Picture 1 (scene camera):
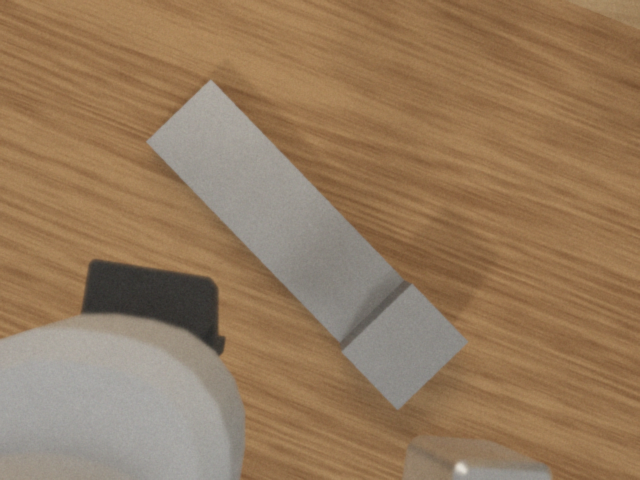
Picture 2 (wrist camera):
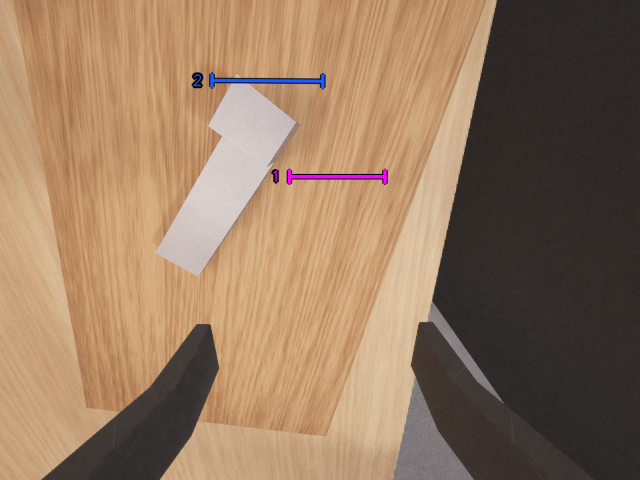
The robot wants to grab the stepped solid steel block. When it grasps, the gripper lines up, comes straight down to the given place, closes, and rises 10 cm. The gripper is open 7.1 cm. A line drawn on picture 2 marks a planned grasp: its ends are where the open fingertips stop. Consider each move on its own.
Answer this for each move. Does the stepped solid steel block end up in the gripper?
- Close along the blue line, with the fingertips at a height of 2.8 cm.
No
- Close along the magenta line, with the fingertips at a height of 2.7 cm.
No
